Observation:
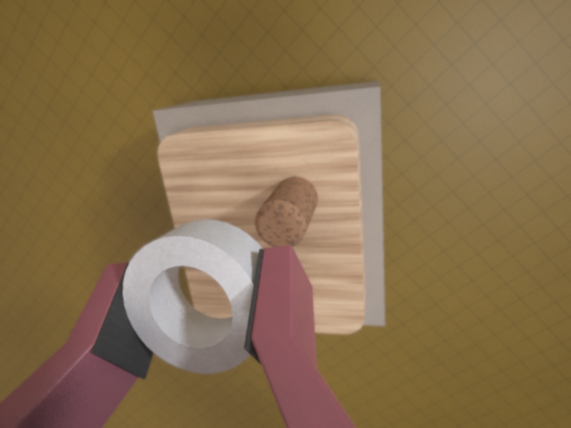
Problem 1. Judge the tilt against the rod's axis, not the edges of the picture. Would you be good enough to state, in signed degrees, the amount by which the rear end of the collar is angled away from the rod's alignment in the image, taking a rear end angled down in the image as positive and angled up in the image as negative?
-7°

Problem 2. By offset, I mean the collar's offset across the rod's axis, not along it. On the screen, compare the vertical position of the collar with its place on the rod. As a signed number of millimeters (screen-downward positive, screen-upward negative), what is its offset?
+2.7 mm

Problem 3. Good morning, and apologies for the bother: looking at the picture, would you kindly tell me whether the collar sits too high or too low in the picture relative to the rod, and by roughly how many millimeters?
Too low, by 2.7 mm

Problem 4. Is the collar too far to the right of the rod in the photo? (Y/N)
N
